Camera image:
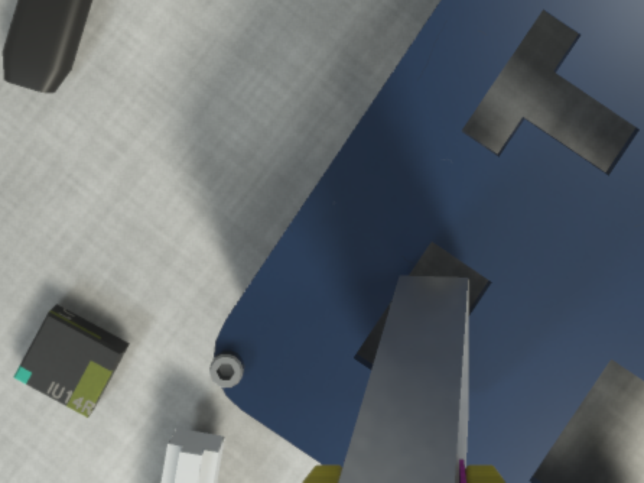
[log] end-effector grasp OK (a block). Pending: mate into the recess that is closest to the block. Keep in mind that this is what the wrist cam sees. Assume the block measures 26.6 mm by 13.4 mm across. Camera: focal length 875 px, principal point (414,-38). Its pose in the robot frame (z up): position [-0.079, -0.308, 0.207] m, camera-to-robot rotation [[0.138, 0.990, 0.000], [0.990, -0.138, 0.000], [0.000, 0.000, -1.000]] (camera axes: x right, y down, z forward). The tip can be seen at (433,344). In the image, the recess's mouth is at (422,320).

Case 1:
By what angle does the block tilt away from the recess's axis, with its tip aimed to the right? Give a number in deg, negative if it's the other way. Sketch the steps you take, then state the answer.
Tip at (433,344)
30 mm back along its center line: (422,424)
If it were straight, that would be at (438,427)
The difference has a component of 15.8 px to the left
At about 6.27 px/mm, that's 15.8 / 6.27 = 2.5 mm
Its back end leans asin(2.5 / 30) = 5° that way, so its tip points to the right
Final answer: 5

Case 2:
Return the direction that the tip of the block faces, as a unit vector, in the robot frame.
[0.02, 0.08, -1.00]

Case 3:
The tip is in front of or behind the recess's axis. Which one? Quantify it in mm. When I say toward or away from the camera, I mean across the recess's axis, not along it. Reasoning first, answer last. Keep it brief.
Tip at (433,344), recess at (422,320)
Gap along the axis ≈ 1.8 mm
Pushed straight in, it lands at (433,340)
Its miss has a component of 21.2 px away from the viewer
Scale that way ≈ 5.11 px/mm
Offset = 21.2 / 5.11 = 4.1 mm
Final answer: behind, 4.1 mm

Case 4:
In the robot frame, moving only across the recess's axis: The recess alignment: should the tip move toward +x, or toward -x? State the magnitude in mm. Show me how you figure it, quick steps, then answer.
Move to the right ≈ -2.0 mm, along [0.10, 0.99, 0.00]
Move away from the viewer ≈ -4.1 mm, along [0.99, -0.10, 0.00]
x: -2.0 × 0.1 + -4.1 × 0.99 = -4.3 mm
Final answer: -x, 4.3 mm

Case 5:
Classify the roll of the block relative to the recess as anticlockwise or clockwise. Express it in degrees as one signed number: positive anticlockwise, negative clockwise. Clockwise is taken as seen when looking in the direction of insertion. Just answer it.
34
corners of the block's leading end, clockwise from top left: (399,274), (468,276), (468,415), (399,412)
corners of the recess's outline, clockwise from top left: (431,241), (492,282), (413,398), (353,358)
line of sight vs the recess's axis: 22°
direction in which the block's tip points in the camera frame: [0.08, 0.01, 1.00]
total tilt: 5°
